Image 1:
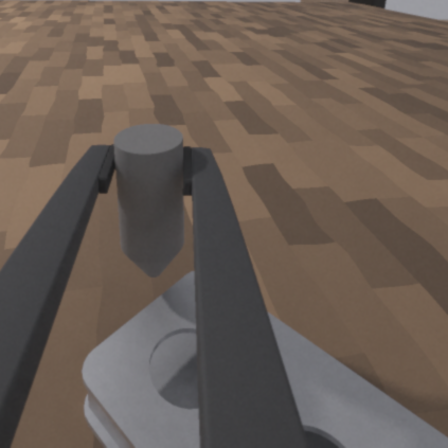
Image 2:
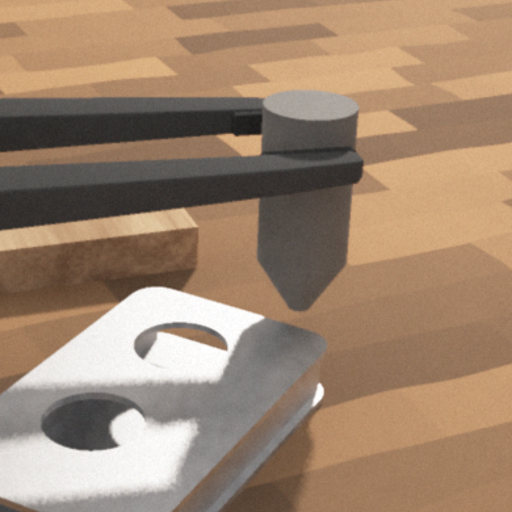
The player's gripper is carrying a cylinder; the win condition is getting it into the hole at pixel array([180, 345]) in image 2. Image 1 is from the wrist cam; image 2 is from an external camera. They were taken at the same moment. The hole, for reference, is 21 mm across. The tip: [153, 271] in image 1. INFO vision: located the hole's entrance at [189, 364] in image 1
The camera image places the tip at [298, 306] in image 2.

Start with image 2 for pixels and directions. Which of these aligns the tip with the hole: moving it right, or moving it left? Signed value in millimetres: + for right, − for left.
-26.2
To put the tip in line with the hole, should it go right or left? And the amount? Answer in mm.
left, 26.2 mm
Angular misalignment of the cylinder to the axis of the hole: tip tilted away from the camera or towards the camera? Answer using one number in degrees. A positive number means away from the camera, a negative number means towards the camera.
-2
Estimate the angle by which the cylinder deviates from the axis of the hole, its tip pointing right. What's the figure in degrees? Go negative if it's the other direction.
1
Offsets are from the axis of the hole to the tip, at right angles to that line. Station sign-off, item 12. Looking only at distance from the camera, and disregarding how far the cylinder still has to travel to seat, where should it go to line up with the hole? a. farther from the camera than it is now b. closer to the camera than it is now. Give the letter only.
b
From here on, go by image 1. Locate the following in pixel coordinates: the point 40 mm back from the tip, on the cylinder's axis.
[149, 163]
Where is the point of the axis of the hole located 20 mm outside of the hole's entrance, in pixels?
[192, 302]
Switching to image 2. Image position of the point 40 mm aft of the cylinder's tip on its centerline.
[308, 142]
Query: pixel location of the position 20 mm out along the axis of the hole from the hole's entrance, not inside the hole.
[182, 264]
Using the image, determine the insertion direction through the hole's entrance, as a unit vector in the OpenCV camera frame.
[-0.05, 0.85, 0.52]
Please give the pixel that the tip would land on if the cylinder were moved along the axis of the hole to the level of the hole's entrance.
[298, 307]
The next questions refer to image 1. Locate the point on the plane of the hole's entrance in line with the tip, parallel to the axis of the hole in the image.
[153, 272]
